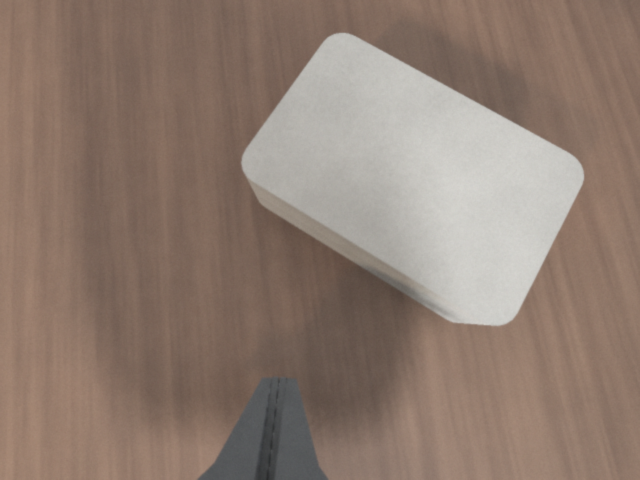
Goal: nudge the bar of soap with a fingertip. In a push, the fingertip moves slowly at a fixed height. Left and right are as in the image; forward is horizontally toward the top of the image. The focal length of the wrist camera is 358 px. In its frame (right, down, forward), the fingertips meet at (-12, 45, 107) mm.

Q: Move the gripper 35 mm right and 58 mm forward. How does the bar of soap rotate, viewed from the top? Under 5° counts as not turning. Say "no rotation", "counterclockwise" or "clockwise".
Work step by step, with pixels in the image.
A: The push goes from (280, 388) to (388, 203).
In the image, it goes mostly up.
The center of mass is at (402, 182). Projected to the push's height, it's at (399, 186).
The push's line passes through the center of mass.
Pushing up, through the center of mass, slides it with almost no turn.
Answer: no rotation
